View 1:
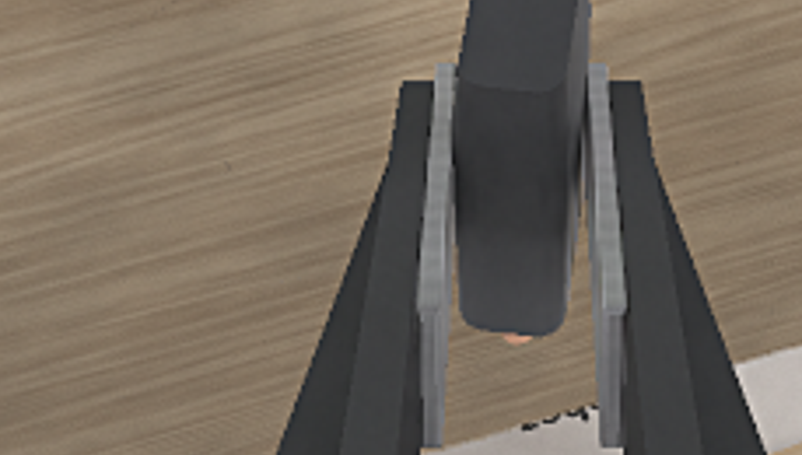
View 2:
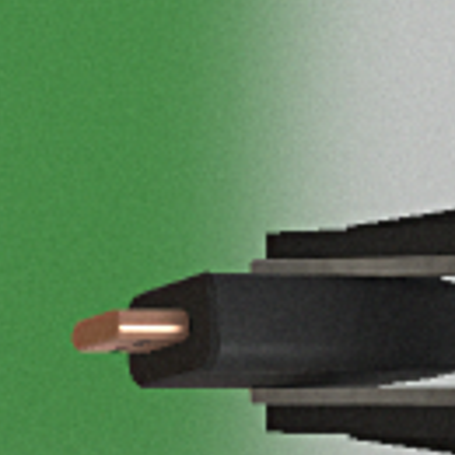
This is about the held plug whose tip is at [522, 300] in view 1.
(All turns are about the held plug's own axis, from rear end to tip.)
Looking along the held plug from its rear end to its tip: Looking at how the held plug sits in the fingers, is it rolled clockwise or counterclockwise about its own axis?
Clockwise
